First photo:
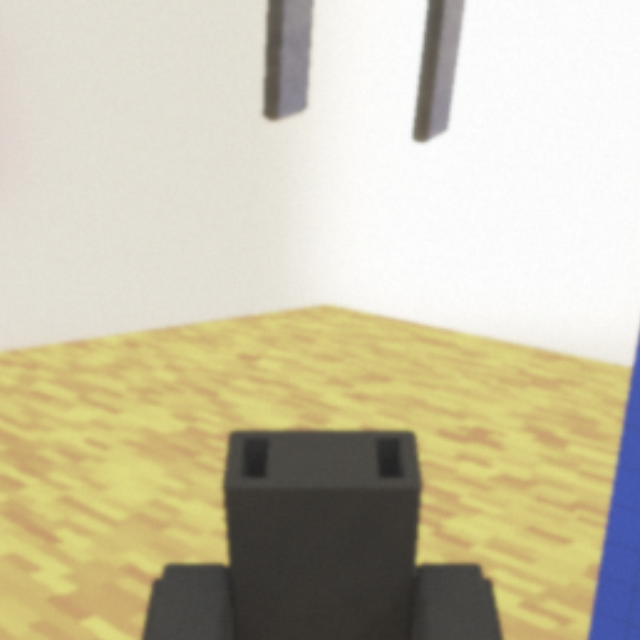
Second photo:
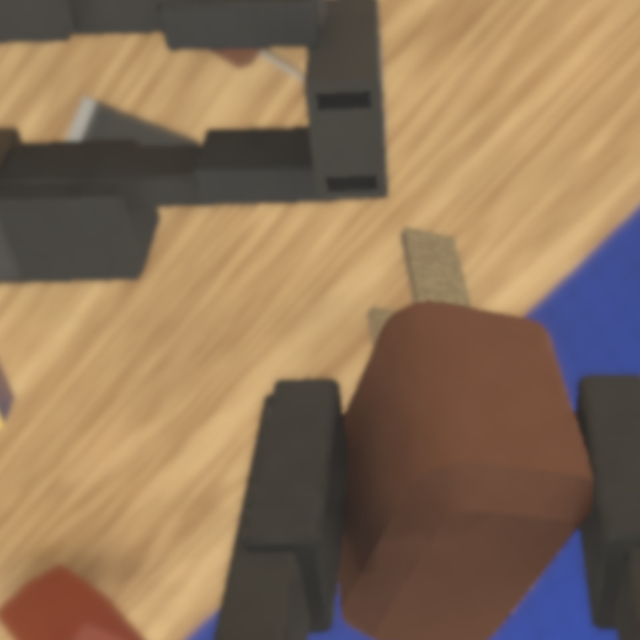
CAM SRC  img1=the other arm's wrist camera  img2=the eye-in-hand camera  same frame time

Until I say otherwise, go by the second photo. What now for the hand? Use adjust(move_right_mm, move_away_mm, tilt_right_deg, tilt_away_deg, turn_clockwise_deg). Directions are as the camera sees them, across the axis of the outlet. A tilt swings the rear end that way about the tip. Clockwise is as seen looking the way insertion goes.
adjust(-7.4, -2.4, -5, -4, -22)

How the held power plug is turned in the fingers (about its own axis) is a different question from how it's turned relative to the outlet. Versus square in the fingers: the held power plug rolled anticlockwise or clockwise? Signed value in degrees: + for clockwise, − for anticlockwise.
22

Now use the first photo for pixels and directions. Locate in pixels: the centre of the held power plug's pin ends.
(356, 128)

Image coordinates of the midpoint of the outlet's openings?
(322, 457)

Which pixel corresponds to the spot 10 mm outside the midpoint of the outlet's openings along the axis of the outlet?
(322, 359)

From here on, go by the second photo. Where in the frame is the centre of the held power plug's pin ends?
(408, 274)

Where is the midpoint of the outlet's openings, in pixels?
(348, 143)

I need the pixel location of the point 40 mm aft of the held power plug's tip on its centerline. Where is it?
(462, 549)

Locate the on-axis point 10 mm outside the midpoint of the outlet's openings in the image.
(347, 182)

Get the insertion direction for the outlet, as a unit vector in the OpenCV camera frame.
[-0.07, -0.71, 0.70]

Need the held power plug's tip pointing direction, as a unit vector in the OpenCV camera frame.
[-0.16, -0.75, 0.64]

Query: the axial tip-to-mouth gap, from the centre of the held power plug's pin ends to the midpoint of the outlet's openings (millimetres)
27.0 mm

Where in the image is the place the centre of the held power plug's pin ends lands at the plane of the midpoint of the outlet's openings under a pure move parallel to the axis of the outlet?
(401, 159)

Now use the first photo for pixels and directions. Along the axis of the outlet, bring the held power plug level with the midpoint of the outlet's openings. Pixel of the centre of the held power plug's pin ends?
(350, 418)

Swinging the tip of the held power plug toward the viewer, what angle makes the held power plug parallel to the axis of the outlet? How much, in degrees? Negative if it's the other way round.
-5

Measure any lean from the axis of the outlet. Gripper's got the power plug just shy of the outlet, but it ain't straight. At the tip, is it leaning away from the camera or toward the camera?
Toward
